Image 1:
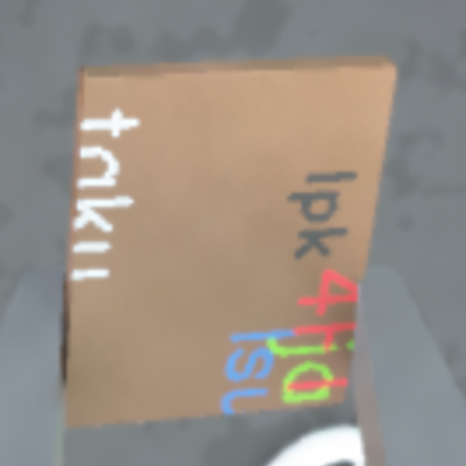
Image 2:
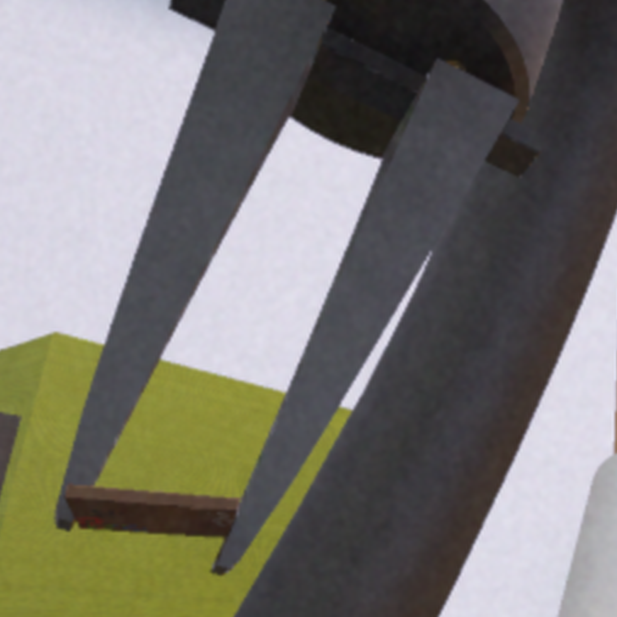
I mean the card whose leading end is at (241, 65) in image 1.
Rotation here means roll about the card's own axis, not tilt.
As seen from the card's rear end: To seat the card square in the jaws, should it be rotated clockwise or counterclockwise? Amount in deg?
13° counterclockwise
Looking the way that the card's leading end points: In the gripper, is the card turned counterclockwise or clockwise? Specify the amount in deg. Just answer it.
13° clockwise
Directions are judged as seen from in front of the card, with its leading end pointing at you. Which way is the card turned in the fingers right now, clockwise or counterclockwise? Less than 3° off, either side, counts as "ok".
counterclockwise
